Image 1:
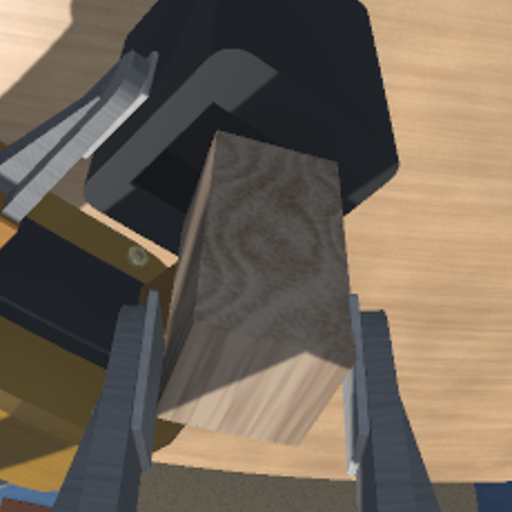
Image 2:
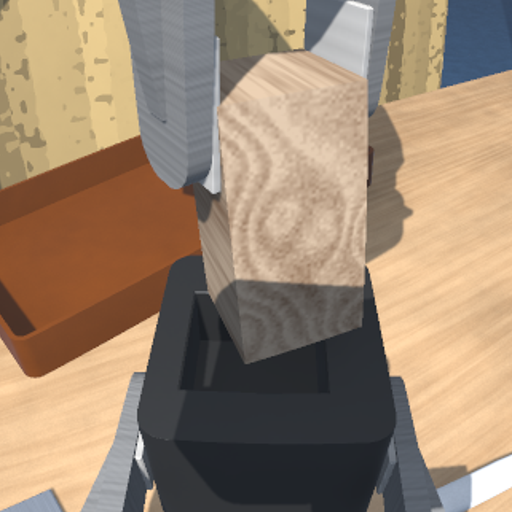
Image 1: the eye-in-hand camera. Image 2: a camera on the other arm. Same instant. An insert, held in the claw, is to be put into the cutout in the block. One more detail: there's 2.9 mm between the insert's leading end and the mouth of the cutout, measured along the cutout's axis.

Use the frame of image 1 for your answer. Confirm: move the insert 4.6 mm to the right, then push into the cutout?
Not yet. That move goes the wrong way. Tilt the insert's rear end 6° further from the camera, pivoting on its tip. Twist it 22° clockwise, as seen from its rear end. Shift the insert 4.6 mm to the left. Then push it straight in.

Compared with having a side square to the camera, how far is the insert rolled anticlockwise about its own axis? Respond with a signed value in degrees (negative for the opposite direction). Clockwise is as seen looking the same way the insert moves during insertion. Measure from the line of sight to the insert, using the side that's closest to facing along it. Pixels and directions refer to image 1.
-16

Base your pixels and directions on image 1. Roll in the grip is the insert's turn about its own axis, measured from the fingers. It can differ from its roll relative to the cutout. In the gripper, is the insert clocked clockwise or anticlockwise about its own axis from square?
clockwise
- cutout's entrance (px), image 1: (225, 179)
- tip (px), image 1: (258, 193)
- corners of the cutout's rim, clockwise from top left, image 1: (131, 183), (213, 103), (321, 173), (235, 244)
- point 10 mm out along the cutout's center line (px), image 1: (221, 231)
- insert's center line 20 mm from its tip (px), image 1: (254, 299)
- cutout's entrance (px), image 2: (255, 338)
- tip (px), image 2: (281, 309)
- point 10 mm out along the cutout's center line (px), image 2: (255, 285)
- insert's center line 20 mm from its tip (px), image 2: (273, 181)
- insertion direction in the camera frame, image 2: [0.01, 0.88, 0.47]
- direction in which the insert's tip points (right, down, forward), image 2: [0.07, 0.91, 0.40]
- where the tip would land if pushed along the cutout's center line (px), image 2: (280, 323)
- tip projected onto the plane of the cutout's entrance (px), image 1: (258, 179)
